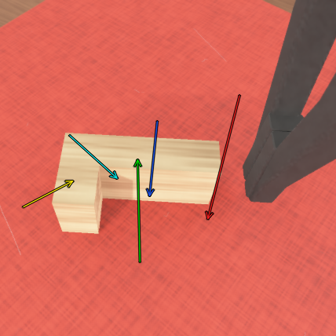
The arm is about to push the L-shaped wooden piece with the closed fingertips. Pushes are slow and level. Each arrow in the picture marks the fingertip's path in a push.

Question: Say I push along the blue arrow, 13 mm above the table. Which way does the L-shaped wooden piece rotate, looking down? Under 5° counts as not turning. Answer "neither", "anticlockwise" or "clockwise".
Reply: clockwise

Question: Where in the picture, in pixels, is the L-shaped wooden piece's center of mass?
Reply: (127, 176)

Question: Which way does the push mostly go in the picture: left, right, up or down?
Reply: down

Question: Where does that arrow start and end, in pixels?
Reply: From (157, 121) to (149, 195)
